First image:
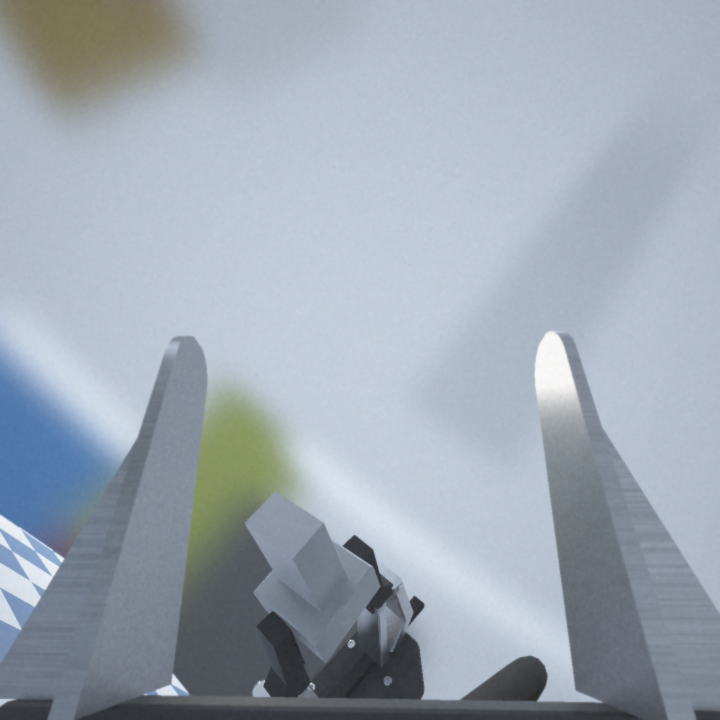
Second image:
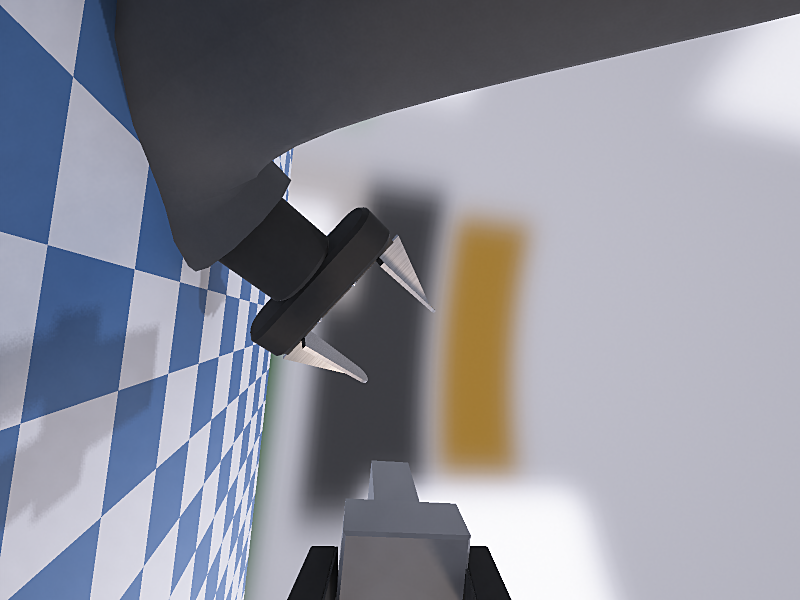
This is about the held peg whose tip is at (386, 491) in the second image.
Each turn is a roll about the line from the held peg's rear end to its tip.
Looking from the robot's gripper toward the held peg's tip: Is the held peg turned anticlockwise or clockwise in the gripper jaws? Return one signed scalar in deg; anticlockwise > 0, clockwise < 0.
-6
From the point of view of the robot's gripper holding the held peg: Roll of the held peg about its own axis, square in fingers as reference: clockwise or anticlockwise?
clockwise
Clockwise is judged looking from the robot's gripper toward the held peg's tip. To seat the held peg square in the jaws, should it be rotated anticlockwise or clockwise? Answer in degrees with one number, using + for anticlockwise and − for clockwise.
6
